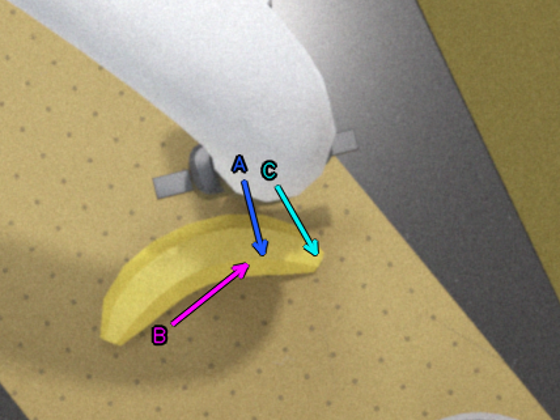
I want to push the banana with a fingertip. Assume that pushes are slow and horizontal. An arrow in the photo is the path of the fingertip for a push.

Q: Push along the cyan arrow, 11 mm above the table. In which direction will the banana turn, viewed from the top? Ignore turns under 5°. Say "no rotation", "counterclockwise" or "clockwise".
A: clockwise
